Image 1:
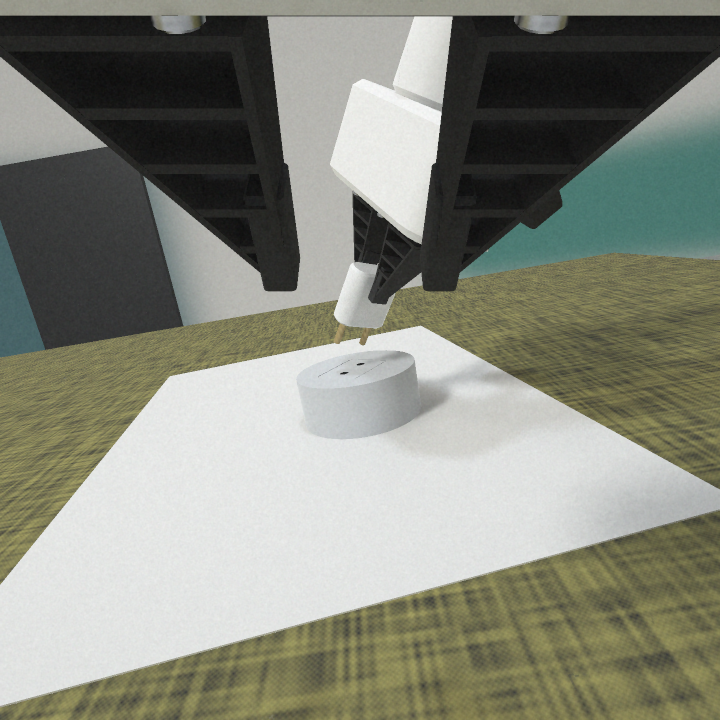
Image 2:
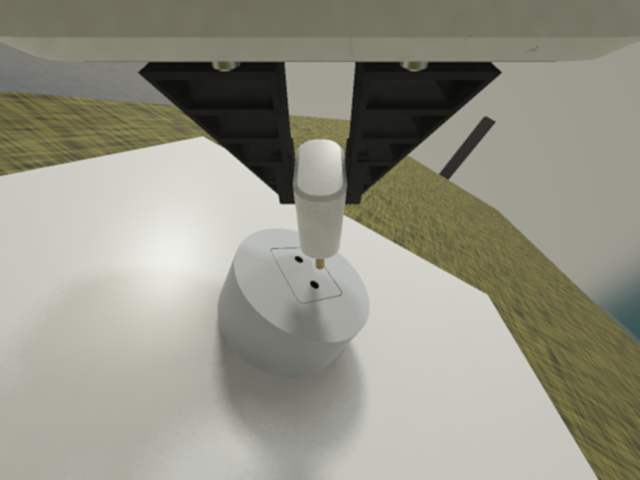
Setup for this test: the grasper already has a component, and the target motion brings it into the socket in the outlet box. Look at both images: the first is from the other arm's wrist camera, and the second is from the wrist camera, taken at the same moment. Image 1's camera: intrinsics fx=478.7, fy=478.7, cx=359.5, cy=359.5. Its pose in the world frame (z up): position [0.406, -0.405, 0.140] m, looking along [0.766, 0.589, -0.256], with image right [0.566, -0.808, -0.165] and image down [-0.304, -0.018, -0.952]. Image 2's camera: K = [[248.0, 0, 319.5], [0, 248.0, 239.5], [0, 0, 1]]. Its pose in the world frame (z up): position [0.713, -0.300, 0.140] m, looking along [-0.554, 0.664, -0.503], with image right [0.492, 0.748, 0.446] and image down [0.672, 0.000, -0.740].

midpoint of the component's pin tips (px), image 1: (349, 343)
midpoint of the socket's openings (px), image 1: (352, 368)
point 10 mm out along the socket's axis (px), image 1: (349, 354)
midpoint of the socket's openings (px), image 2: (306, 271)
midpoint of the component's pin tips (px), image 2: (319, 250)
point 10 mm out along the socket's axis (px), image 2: (314, 259)
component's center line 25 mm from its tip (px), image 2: (319, 218)
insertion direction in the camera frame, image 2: [-0.45, 0.74, 0.50]
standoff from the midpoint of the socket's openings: 17.2 mm
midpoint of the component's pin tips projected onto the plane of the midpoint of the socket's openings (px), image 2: (306, 272)
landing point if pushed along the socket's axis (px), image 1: (353, 368)

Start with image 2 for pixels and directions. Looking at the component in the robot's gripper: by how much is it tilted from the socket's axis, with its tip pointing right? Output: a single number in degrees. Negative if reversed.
17.1

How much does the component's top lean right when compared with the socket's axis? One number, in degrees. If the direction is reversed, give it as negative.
-17.1

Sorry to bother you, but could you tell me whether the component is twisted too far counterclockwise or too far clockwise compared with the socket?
Clockwise

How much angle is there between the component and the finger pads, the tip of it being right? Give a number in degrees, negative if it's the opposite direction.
0.0

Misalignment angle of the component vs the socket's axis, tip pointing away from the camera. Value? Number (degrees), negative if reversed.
28.1
